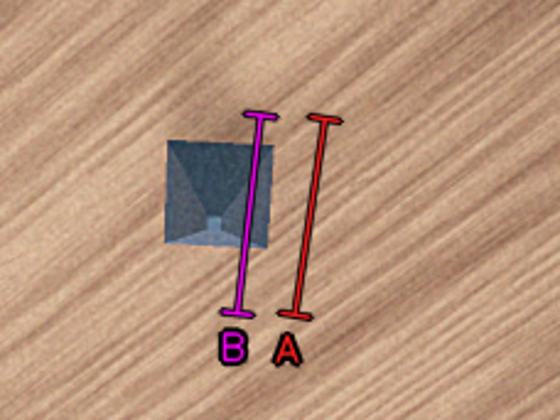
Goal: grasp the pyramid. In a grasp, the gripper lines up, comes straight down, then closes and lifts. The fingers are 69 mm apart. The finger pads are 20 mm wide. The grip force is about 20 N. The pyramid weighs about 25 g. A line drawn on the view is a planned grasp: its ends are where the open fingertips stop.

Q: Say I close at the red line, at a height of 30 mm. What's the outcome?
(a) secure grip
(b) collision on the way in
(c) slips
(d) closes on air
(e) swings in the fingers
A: d
